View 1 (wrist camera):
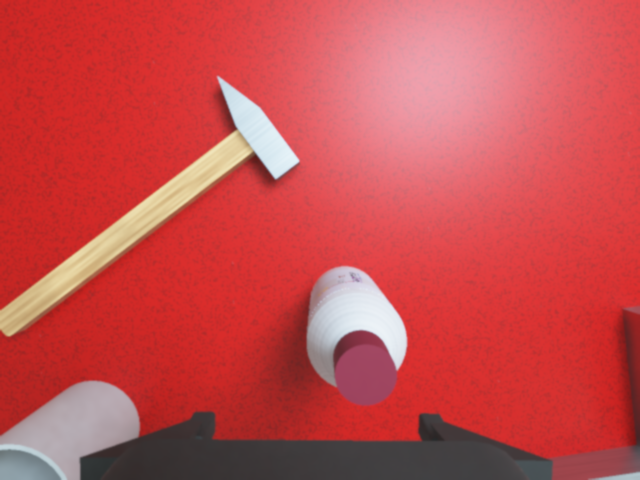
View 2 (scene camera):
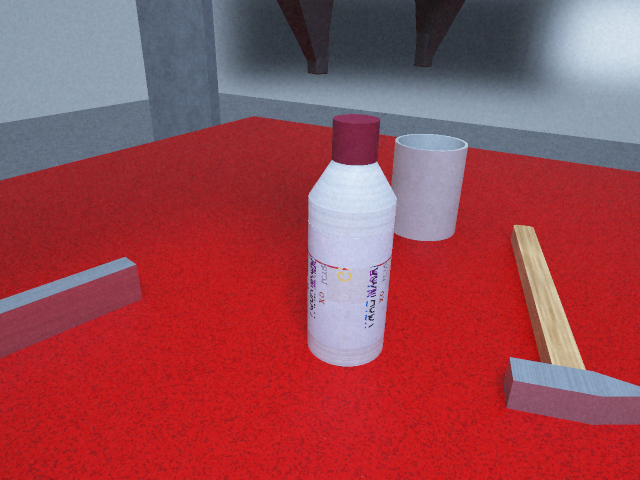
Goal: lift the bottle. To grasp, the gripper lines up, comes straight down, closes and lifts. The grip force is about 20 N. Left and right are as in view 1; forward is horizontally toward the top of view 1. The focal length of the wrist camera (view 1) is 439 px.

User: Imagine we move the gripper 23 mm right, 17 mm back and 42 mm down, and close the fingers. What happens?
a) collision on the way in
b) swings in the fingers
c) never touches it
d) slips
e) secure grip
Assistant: c

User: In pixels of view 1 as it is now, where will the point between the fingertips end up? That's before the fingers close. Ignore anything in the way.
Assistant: [364, 415]

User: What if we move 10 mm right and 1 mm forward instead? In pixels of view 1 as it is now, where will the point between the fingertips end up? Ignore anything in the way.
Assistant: [341, 419]

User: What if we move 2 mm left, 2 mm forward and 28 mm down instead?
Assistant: [311, 389]
